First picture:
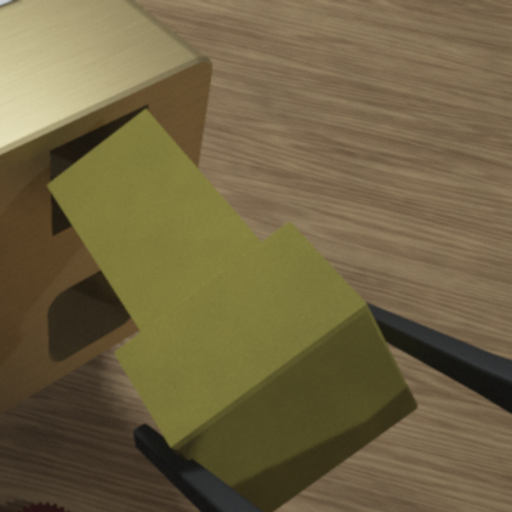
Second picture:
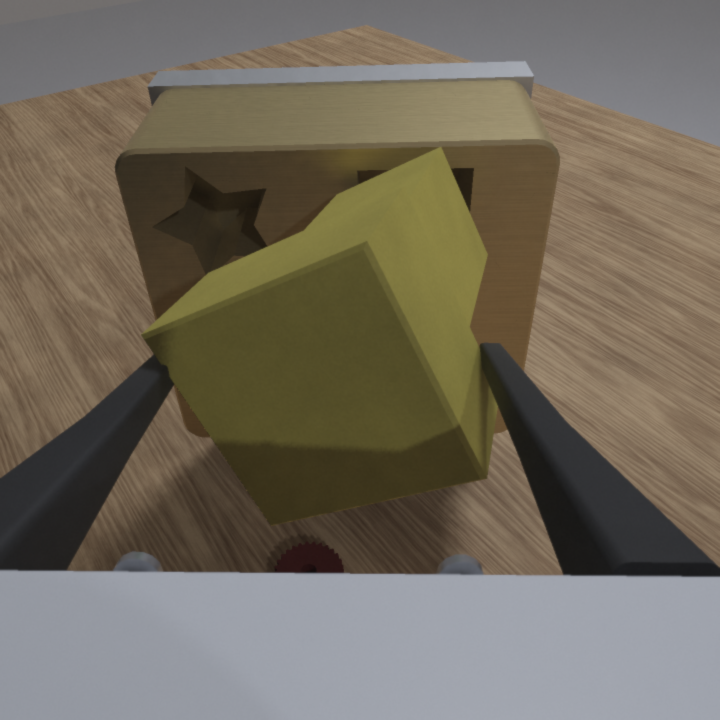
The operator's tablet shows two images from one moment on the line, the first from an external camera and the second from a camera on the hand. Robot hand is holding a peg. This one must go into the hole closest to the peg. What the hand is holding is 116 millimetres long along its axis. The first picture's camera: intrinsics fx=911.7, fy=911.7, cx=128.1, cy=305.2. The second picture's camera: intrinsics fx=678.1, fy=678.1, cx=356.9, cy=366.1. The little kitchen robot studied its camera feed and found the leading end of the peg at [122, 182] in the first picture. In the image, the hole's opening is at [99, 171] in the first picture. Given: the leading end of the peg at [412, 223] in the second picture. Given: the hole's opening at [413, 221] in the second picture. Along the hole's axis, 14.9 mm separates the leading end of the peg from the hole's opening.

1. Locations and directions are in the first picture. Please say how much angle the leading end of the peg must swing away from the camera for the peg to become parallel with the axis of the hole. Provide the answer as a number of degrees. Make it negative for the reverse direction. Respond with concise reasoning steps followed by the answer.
If it were straight, the peg would be seen about 57° from end-on
It's seen about 42° from end-on
Its back end leans 57 - 42 = 15° nearer to the camera, so its leading end points further from the camera
So: -15
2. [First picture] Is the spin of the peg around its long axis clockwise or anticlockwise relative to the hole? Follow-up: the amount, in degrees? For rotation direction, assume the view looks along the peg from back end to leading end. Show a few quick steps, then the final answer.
Across its leading end, its midline runs from [78, 216] to [167, 148]
Matched to the hole, that would run from [70, 197] to [172, 167]
So it's rolled about 27° anticlockwise
So: 27° anticlockwise
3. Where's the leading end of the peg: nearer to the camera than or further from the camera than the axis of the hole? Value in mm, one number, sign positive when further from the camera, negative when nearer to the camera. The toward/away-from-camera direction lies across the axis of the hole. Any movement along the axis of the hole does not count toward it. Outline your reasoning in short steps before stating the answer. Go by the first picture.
The first picture: leading end at [122, 182], hole at [99, 171]
The second picture: leading end at [412, 223], hole at [413, 221]
Let g be the gap along the axis, d the offset away from the first picture's camera, and s the offset downward in the first picture
s ≈ -2.9 mm
In the first picture it looks 8.2 mm out along the axis: 0.82 g + 0.57 d = 8.2
In the second picture it looks 0.5 mm out along the axis: 0.48 g + 0.79 d + 0.39 s = 0.5
Solving: g = 14.8 mm, d = -6.9 mm
So: -6.9
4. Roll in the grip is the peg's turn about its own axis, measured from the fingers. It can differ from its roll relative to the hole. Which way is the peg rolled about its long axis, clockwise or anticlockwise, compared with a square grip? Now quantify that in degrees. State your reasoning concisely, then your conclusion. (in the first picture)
Across its leading end, its midline runs from [78, 216] to [167, 148]
Square in the fingers, that would run from [70, 197] to [172, 168]
So it's rolled about 28° anticlockwise
So: 28° anticlockwise
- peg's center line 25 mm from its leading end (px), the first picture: [154, 224]
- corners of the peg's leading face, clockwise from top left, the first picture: [50, 183], [142, 111], [189, 182], [104, 246]
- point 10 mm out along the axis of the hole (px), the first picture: [116, 188]
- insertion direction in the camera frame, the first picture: [-0.61, -0.64, 0.46]
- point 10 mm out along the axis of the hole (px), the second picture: [415, 234]
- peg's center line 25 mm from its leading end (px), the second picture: [398, 249]
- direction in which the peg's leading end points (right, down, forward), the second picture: [0.25, -0.51, 0.82]
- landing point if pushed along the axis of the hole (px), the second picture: [410, 203]
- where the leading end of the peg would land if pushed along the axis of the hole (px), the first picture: [96, 157]
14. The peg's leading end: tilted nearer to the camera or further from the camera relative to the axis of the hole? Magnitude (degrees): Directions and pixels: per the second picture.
11° further
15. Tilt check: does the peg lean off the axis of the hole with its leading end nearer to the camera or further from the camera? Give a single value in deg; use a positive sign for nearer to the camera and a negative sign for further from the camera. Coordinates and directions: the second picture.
-11
